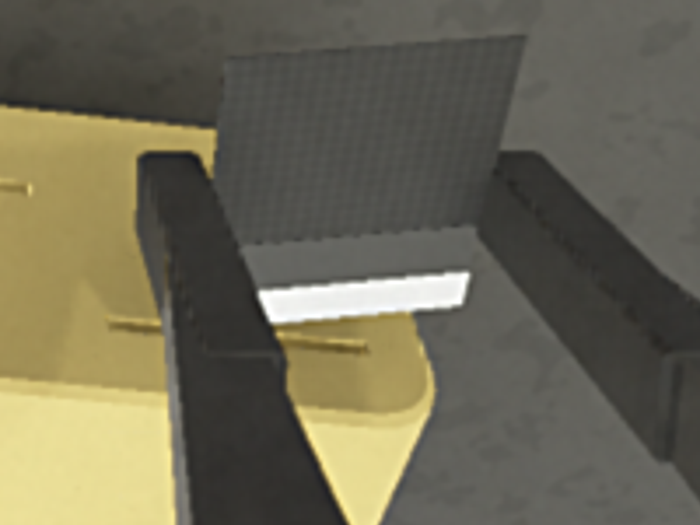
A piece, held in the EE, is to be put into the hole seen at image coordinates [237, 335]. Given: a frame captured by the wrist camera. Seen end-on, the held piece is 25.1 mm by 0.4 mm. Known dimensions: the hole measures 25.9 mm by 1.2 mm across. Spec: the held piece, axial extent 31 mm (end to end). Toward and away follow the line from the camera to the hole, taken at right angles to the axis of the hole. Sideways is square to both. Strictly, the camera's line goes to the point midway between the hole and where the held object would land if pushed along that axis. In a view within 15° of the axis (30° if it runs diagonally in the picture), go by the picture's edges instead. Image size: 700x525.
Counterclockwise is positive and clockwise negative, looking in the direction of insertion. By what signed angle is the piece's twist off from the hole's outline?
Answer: +6.8°

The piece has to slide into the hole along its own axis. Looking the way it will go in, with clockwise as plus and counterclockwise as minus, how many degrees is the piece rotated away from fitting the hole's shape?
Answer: -6.8°

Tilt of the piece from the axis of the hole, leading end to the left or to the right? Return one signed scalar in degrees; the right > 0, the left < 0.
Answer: 7.1

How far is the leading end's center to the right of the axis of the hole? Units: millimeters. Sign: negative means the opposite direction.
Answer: 7.0

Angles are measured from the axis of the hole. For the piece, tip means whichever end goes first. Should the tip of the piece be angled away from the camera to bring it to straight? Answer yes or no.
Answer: no

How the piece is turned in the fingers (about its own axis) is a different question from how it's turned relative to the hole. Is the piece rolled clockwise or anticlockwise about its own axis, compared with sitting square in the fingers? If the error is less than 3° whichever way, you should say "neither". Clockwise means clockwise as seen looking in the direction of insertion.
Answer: anticlockwise

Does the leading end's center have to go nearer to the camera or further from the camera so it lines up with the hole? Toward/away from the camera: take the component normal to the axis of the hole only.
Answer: further

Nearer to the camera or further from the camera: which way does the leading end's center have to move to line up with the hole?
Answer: further

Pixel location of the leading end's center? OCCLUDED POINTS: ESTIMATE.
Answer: [327, 315]

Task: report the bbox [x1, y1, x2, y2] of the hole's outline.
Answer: [108, 318, 366, 353]

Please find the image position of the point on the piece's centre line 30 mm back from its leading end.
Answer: [376, 54]

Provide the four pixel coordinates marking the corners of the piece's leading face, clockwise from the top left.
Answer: [199, 325], [451, 301], [453, 305], [200, 328]

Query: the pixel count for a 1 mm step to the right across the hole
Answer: 10.6

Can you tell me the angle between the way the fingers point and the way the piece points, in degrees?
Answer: 70.2°

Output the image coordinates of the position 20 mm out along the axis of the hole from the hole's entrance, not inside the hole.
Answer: [289, 184]

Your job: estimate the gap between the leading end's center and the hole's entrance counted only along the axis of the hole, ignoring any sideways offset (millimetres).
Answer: 10.9 mm

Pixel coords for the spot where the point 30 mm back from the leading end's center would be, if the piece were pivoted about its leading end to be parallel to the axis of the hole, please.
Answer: [427, 55]

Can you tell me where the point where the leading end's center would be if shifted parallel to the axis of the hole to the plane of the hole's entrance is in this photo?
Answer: [296, 395]
